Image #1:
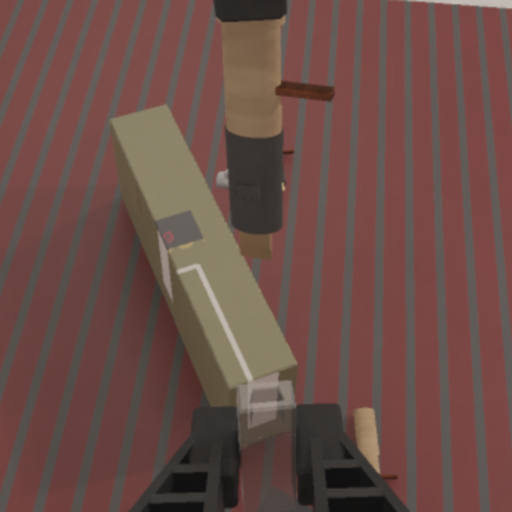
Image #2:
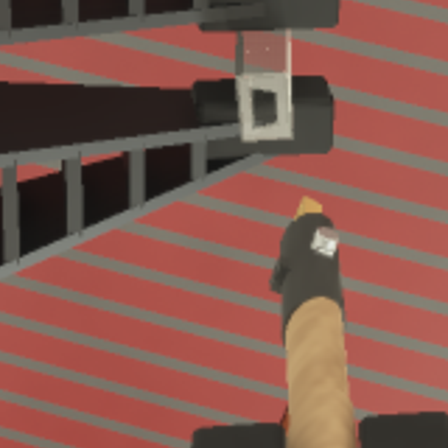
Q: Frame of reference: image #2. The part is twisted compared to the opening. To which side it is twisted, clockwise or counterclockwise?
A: Clockwise
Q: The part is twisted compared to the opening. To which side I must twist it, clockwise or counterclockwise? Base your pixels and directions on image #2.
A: Counterclockwise
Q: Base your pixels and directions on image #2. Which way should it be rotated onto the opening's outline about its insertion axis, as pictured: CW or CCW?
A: CCW
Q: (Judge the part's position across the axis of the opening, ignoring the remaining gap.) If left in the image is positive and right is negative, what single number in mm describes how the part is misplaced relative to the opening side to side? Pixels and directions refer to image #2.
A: -4.3 mm
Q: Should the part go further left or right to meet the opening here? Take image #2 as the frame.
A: left
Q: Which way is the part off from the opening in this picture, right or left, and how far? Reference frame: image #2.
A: Right, 4.3 mm
